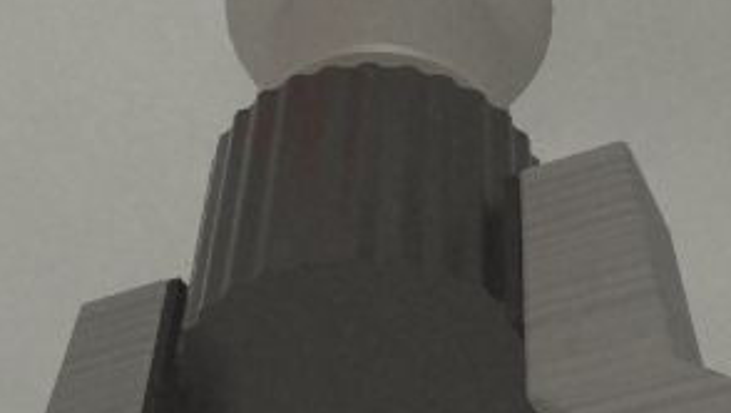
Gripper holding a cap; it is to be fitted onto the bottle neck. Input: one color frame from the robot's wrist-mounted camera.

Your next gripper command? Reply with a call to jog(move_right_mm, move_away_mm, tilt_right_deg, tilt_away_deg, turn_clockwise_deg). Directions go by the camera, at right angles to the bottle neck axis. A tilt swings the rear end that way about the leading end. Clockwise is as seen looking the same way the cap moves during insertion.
jog(0.0, -0.2, 0, 0, 0)
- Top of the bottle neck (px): x=380, y=147
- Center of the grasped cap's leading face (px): x=378, y=189
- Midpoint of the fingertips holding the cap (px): x=368, y=271
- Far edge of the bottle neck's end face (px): x=374, y=232
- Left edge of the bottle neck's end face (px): x=255, y=138
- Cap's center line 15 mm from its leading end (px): x=370, y=306
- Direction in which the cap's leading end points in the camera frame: [-0.02, -0.71, 0.70]
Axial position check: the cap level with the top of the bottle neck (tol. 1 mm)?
No
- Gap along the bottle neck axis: 5.8 mm
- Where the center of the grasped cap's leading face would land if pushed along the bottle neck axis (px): x=380, y=148
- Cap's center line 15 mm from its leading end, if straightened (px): x=369, y=306
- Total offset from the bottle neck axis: 0.2 mm
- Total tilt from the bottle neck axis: 0°
